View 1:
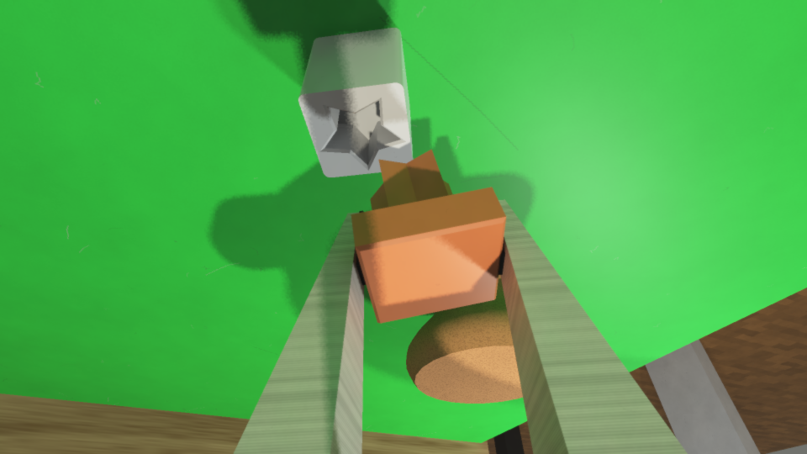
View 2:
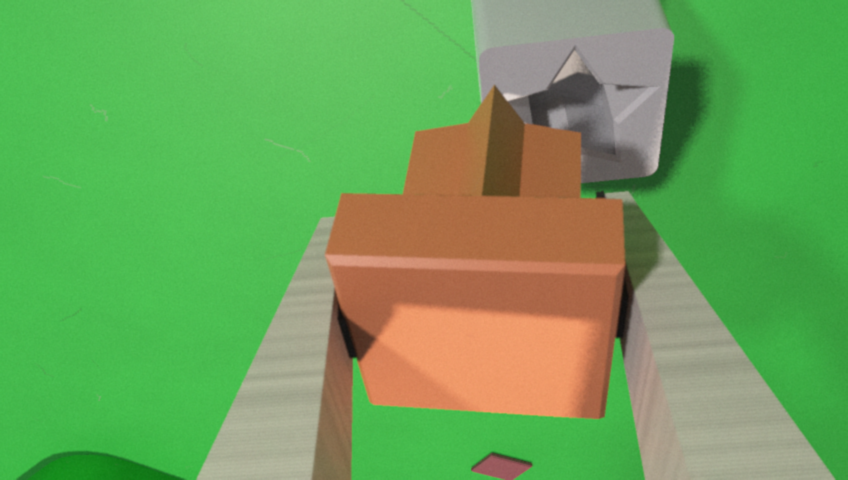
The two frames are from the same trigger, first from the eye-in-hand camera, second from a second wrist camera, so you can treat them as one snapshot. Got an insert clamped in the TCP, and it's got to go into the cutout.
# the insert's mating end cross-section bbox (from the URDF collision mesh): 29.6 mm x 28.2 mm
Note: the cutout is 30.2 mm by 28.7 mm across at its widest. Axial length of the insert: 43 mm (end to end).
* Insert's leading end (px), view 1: (408, 181)
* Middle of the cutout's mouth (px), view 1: (360, 134)
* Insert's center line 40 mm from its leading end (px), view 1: (432, 270)
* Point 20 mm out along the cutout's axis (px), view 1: (357, 170)
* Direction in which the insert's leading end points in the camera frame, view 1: [-0.17, -0.72, 0.67]
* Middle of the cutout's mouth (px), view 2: (574, 117)
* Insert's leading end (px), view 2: (497, 151)
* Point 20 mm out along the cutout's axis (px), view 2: (589, 185)
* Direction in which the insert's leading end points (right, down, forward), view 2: [0.13, -0.76, 0.64]
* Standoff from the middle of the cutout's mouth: 18 mm
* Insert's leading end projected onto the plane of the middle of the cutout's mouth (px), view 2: (490, 89)
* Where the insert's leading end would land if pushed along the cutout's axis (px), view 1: (406, 149)
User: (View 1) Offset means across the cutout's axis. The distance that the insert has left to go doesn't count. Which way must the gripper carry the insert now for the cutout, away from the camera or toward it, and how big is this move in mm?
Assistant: Toward the camera, 7 mm.
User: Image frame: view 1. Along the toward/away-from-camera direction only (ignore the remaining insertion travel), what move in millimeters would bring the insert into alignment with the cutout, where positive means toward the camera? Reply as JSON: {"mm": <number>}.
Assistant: {"mm": 7}
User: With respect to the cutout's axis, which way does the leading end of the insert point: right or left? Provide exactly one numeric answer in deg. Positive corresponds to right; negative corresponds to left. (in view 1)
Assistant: -8
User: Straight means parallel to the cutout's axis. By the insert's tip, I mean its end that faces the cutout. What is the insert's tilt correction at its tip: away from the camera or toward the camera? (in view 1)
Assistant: The tip needs 2° toward the camera.
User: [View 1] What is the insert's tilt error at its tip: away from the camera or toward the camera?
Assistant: The tip is off by 2° away from the camera.
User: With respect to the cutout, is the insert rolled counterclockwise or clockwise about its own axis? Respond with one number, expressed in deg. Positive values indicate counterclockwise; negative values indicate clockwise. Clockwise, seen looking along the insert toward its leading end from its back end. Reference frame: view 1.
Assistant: -1
